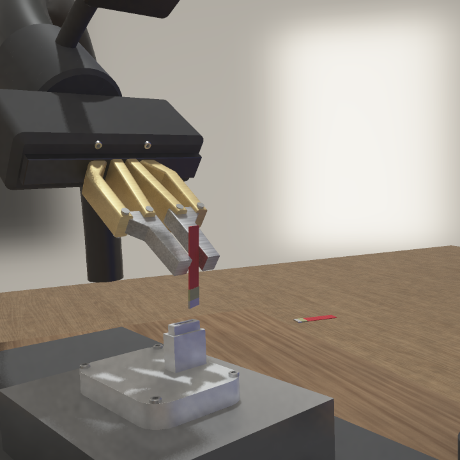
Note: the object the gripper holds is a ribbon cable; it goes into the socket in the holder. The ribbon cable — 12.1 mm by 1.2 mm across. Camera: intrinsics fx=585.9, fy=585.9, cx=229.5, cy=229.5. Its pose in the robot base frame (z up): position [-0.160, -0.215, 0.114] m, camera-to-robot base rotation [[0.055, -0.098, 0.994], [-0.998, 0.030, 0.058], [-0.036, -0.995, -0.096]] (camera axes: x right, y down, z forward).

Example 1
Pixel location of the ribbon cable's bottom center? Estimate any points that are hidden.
(193, 306)
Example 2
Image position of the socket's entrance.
(183, 322)
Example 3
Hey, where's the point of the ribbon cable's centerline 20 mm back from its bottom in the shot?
(193, 269)
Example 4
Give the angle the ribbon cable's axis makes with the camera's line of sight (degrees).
79°
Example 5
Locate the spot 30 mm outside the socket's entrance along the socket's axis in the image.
(181, 266)
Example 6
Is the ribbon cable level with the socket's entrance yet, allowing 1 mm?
no
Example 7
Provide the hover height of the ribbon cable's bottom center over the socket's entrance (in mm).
9 mm
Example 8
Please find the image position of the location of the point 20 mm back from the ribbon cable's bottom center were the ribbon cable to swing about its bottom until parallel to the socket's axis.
(192, 269)
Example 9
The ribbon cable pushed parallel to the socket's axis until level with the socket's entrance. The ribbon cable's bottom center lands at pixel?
(194, 322)
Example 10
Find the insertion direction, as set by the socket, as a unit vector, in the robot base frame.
[0.00, 0.00, -1.00]
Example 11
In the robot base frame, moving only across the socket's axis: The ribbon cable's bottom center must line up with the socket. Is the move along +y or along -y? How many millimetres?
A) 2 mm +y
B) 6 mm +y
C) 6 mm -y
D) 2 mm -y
B
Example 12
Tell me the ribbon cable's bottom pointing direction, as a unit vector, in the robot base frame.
[-0.03, 0.04, -1.00]
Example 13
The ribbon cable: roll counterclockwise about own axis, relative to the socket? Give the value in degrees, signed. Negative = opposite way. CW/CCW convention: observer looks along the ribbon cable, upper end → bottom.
29
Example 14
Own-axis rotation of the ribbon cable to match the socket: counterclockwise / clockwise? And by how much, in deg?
clockwise, 29°
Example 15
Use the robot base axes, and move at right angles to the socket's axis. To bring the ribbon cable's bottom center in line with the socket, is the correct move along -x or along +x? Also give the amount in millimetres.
+x, 2 mm
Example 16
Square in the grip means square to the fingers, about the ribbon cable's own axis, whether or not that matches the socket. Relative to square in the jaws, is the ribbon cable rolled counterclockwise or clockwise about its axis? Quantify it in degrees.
counterclockwise, 29°
